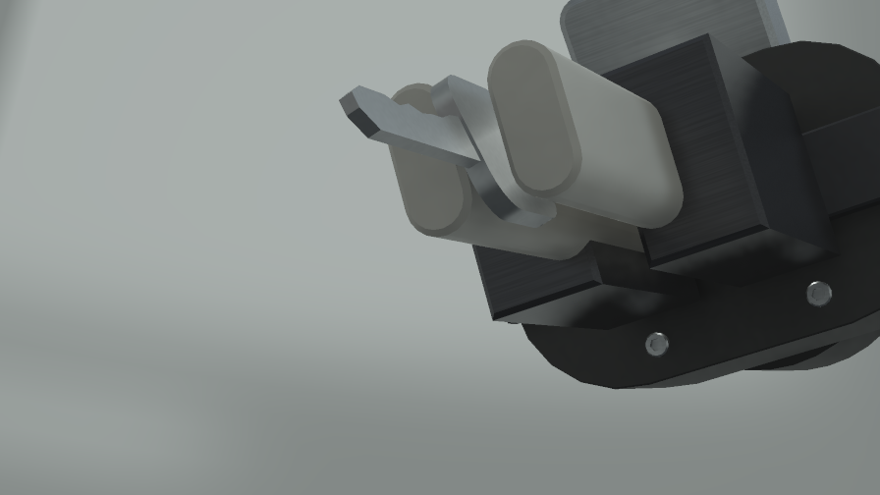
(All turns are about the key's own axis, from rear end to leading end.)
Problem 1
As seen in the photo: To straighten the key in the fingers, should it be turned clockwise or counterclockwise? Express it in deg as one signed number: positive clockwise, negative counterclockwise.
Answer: +12

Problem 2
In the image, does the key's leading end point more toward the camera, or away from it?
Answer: Toward
